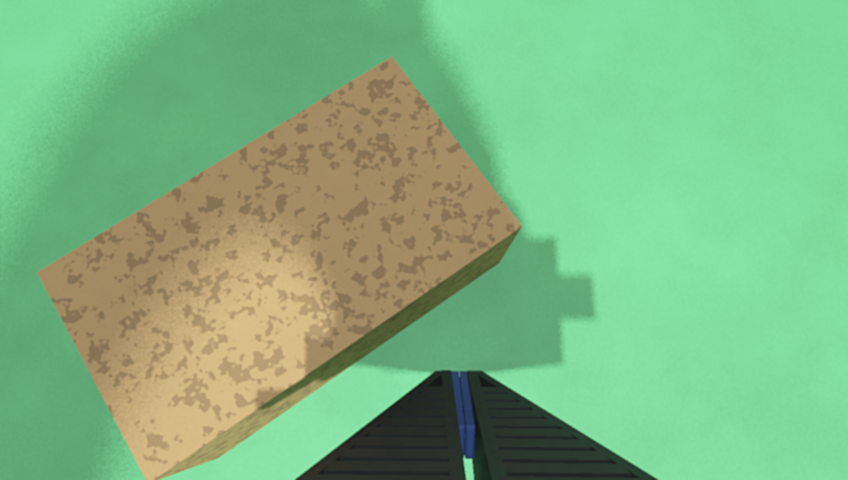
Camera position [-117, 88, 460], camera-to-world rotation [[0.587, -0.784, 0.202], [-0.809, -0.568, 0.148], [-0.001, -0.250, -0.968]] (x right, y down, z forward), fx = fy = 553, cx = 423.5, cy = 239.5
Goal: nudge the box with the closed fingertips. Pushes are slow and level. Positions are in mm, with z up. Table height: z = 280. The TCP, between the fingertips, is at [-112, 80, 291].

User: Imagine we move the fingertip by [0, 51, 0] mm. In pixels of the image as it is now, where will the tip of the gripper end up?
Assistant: [322, 283]

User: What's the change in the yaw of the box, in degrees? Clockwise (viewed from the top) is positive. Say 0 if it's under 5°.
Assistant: 0
